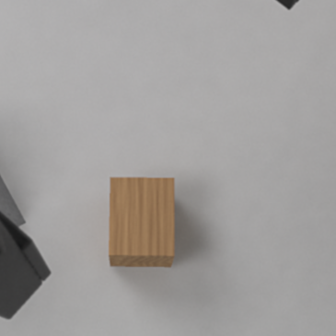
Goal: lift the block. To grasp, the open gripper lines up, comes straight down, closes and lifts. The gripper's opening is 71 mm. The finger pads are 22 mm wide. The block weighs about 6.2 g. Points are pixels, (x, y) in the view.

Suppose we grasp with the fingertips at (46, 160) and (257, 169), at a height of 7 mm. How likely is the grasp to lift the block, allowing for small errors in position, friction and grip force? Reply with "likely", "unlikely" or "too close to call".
too close to call
